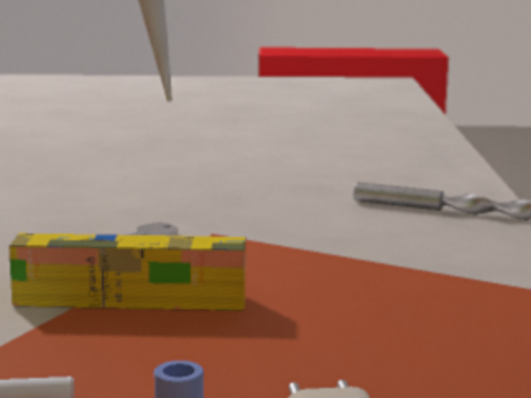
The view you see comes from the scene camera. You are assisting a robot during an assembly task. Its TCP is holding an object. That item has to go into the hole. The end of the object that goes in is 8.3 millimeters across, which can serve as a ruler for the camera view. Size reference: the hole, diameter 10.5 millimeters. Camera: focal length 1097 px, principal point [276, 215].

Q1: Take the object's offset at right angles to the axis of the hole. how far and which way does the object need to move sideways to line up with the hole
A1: 2 mm right

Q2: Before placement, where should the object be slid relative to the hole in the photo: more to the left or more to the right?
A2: It should be slid more to the right.

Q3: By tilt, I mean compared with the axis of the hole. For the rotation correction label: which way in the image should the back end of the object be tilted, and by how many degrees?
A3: Right, 9°

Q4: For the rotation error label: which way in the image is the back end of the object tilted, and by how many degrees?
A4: Left, 9°

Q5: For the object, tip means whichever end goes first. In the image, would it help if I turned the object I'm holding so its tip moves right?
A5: No
